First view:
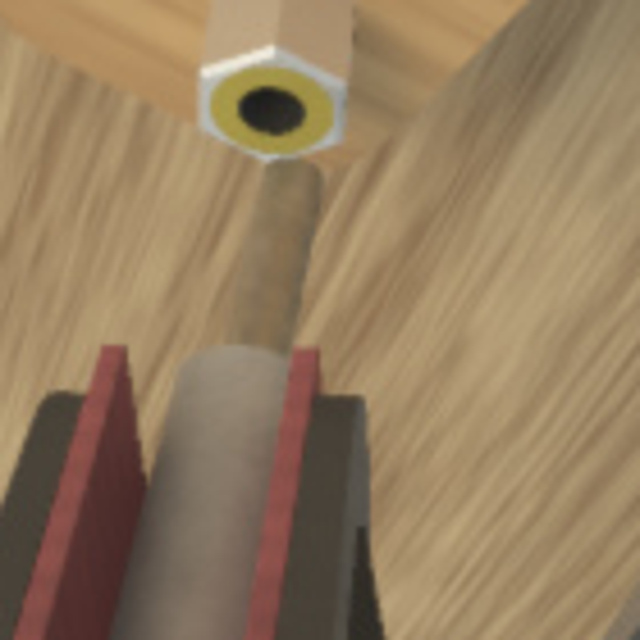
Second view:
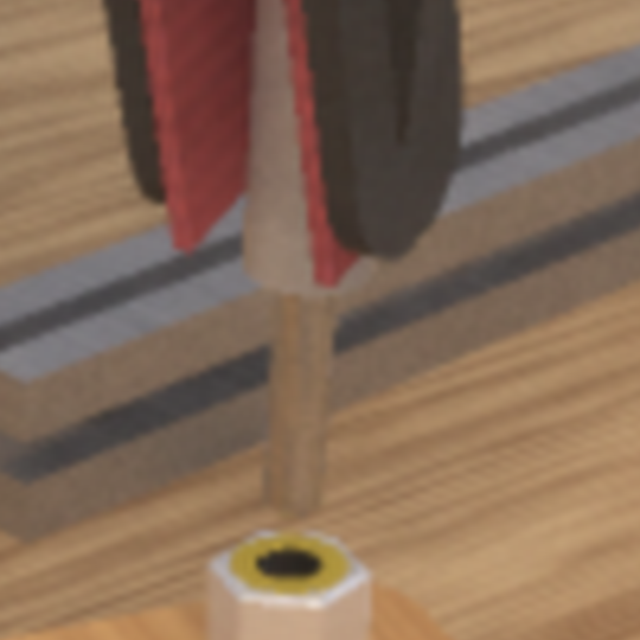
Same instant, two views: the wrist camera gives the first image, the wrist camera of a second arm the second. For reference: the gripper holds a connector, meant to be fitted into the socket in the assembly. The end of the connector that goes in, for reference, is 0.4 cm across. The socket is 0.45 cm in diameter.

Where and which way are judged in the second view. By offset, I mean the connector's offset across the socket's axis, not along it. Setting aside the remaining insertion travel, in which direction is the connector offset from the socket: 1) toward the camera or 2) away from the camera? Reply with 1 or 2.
2
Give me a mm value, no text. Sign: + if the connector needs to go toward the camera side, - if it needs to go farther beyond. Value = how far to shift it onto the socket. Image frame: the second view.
3.2
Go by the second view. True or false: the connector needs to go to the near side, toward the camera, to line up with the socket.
True
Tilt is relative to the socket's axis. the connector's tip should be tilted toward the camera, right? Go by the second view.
yes
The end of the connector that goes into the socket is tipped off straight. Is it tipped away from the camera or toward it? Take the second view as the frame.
away
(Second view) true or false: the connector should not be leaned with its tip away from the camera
true
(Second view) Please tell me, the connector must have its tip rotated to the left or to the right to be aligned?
To the right.
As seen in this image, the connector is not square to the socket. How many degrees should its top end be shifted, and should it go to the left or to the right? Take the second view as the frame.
2 degrees, to the left
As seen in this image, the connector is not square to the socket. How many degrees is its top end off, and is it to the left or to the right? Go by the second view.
2 degrees, to the right
